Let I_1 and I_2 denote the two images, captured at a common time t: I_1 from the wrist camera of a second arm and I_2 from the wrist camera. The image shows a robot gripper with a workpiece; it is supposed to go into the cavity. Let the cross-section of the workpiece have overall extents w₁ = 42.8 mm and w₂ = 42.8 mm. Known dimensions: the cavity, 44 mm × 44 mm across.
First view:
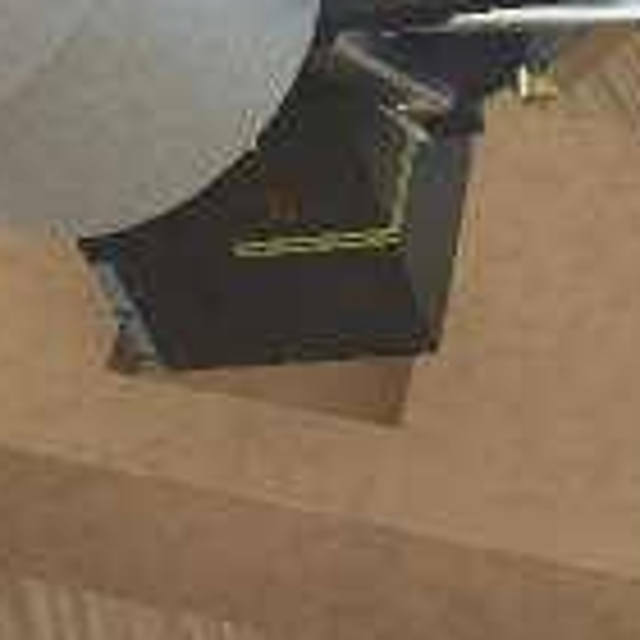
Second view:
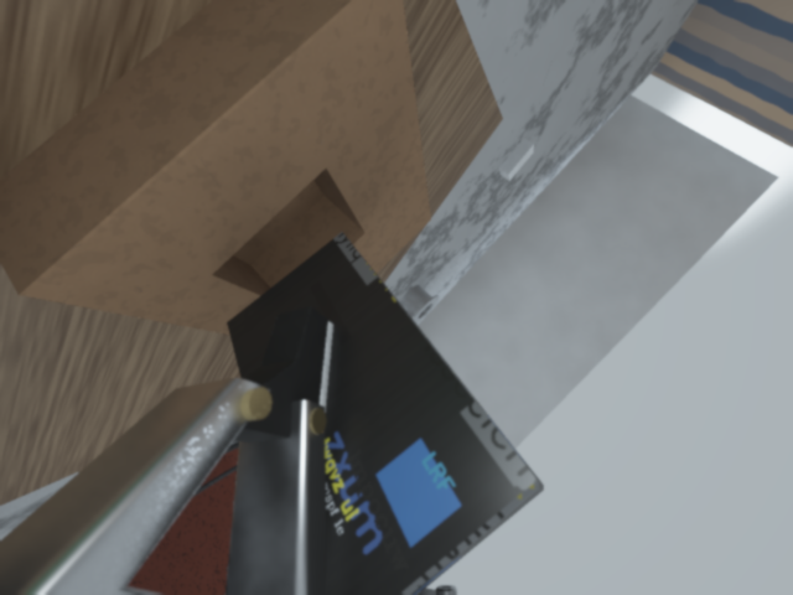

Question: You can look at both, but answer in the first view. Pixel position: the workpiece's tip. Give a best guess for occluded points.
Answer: [314, 254]
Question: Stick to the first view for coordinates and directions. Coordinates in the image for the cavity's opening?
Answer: [278, 301]
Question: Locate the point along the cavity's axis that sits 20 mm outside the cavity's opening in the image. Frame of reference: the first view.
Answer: [290, 201]
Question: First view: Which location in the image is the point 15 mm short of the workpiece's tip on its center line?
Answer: [283, 181]
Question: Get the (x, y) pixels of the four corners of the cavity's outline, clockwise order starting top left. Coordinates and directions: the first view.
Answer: [170, 186], [441, 236], [399, 429], [104, 370]
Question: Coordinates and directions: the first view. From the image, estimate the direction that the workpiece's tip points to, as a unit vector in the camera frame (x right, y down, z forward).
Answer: [0.36, 0.65, 0.67]
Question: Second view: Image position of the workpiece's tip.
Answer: [324, 307]
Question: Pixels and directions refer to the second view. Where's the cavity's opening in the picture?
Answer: [304, 249]
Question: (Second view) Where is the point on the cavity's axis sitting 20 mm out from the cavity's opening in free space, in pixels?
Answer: [341, 287]
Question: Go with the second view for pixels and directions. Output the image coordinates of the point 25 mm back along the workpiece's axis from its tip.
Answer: [354, 361]
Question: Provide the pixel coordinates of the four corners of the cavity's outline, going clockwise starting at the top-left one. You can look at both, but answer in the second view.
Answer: [211, 274], [326, 167], [365, 232], [288, 307]
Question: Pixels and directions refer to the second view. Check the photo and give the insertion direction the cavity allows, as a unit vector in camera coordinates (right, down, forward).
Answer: [-0.70, -0.66, 0.27]
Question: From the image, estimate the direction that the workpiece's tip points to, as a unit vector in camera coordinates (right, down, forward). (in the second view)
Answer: [-0.51, -0.61, 0.61]
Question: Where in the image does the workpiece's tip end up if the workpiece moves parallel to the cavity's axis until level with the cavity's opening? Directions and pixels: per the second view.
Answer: [292, 273]
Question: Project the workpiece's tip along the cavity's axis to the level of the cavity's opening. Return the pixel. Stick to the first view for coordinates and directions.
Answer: [302, 348]
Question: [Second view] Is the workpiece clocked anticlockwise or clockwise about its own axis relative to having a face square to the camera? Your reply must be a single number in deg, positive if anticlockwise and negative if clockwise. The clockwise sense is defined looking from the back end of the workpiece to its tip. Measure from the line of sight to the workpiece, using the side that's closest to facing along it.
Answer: 15
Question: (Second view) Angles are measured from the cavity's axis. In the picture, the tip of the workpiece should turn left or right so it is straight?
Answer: left
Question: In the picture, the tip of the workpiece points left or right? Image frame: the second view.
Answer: right
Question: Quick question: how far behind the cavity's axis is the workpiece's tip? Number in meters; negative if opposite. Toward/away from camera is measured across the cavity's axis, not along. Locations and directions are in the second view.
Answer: 0.006
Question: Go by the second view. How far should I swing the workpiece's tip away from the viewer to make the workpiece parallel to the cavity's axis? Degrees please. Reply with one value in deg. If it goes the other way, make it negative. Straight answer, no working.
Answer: -21
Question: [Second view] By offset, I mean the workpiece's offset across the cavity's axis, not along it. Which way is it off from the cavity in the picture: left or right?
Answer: Left
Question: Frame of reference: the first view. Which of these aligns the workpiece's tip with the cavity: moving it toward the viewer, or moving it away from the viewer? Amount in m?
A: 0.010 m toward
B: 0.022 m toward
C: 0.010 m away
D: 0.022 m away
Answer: C
